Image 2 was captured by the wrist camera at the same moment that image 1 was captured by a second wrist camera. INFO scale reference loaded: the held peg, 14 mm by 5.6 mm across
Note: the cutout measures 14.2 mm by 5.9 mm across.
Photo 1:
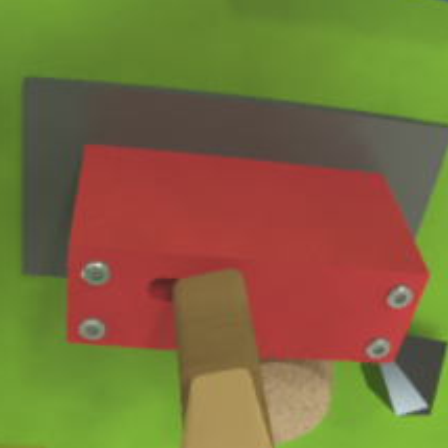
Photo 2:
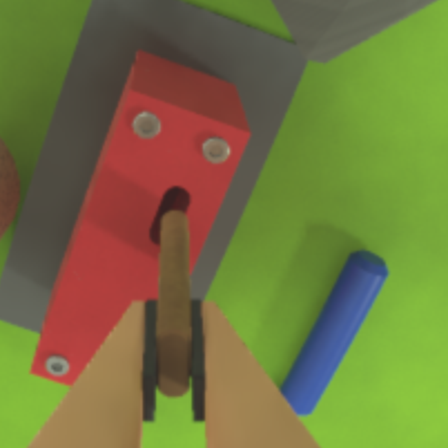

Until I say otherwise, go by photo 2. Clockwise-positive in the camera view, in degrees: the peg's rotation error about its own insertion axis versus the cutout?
-20.5°
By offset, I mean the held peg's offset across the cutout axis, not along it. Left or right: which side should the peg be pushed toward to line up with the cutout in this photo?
left
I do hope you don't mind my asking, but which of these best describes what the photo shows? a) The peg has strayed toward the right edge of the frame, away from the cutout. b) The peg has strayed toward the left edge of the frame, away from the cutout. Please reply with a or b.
a
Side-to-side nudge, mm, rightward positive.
-1 mm
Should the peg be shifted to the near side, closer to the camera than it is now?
Yes
